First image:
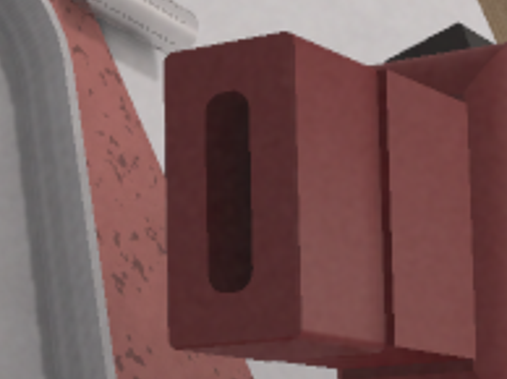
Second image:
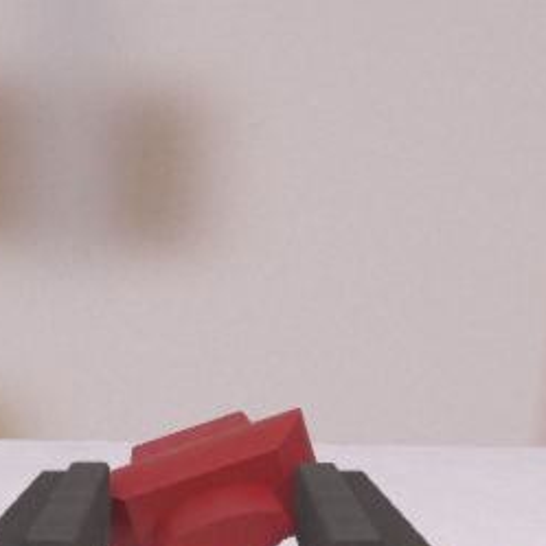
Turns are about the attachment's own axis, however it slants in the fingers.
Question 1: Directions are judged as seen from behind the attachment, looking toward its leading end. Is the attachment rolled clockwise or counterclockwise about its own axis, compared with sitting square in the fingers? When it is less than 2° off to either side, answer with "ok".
counterclockwise
